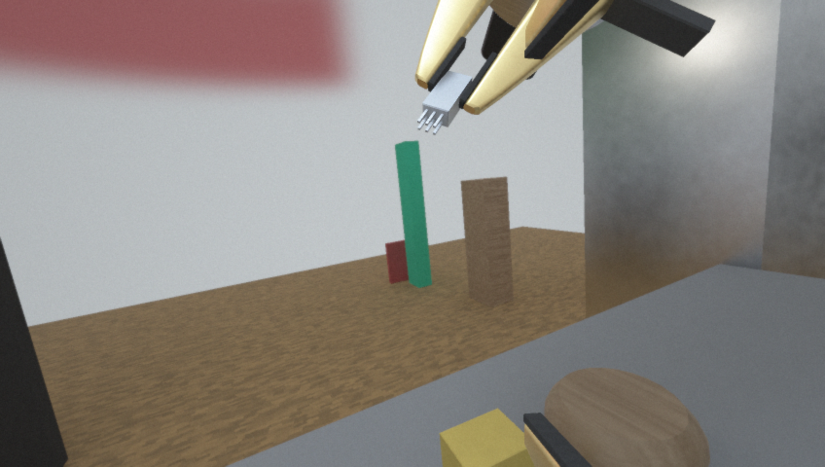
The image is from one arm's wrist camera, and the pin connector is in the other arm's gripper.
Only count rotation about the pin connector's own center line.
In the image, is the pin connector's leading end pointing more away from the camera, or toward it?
Toward
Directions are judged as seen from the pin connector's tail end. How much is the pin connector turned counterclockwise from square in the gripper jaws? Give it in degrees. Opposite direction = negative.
-11
